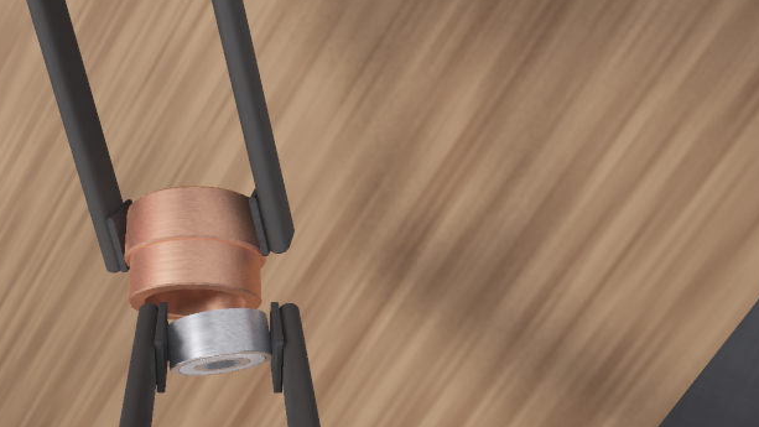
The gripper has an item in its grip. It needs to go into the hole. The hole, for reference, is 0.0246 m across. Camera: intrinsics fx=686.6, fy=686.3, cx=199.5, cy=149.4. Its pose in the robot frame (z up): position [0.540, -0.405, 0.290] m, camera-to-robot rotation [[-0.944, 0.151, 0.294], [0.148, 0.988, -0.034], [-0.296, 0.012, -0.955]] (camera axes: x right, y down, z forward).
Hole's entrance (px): (194, 304)
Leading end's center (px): (216, 323)
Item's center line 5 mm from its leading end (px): (219, 344)
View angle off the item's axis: 76°
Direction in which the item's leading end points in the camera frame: [-0.13, -0.87, 0.47]
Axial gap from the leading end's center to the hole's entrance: 5.8 mm
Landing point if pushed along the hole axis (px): (216, 299)
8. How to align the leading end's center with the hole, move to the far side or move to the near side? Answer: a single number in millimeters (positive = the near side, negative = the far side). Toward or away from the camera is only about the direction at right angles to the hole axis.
-4.3
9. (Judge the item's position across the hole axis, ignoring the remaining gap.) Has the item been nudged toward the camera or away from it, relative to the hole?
Toward it
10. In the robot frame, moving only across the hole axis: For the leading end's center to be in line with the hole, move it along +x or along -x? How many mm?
6.3 mm +x
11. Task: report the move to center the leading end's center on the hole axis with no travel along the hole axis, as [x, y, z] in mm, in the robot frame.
[6.3, 1.1, -2.1]
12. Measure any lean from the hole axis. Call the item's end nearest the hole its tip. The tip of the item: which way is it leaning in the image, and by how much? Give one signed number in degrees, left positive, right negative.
8°
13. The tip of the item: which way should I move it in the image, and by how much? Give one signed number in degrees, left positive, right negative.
-8°
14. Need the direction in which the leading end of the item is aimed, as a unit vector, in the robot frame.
[0.13, -0.90, -0.42]
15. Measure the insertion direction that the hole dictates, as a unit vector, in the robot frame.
[0.00, -0.88, -0.47]
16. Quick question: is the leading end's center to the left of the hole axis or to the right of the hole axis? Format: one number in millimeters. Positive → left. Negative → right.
-5.2
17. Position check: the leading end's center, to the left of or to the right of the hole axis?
Right
